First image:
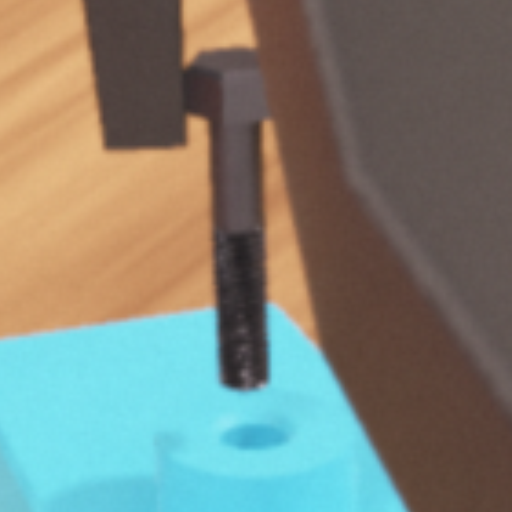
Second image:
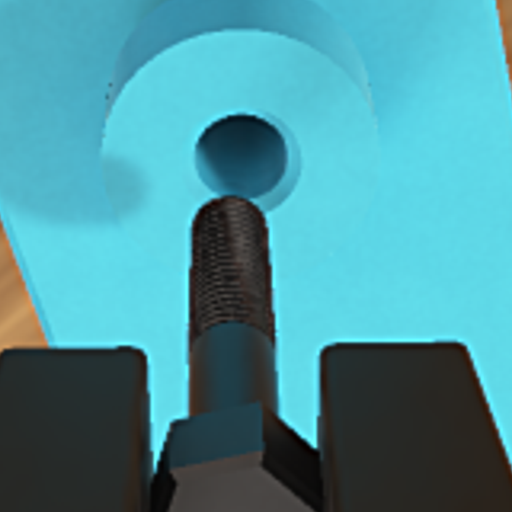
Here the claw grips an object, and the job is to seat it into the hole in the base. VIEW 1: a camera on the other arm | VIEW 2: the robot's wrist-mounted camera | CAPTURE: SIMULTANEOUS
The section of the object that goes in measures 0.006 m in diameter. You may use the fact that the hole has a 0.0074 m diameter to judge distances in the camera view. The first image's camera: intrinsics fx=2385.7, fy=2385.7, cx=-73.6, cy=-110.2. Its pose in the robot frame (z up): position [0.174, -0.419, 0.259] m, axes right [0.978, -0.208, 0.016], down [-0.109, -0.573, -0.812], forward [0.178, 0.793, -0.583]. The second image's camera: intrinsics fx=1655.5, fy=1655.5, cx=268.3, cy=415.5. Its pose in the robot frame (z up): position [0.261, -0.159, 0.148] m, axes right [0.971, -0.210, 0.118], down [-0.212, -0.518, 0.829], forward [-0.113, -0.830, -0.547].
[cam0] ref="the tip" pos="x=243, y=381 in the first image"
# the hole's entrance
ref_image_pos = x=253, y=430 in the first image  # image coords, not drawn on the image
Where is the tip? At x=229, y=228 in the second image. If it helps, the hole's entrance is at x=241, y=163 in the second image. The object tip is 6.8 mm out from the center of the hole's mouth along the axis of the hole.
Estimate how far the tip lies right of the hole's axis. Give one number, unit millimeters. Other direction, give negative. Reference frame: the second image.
-1.0
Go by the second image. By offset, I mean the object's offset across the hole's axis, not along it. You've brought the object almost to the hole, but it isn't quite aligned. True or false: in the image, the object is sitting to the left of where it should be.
True
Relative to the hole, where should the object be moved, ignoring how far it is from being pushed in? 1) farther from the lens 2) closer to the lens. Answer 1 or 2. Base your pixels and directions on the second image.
2
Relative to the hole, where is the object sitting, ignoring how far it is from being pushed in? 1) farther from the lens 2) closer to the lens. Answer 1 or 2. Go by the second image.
1
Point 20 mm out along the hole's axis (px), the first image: x=247, y=257
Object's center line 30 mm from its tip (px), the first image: x=234, y=116
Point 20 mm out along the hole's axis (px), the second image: x=244, y=292
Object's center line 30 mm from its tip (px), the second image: x=235, y=465
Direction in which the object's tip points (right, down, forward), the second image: [-0.03, -0.57, 0.82]
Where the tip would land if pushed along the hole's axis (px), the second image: x=228, y=188
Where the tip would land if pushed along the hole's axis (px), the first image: x=246, y=439
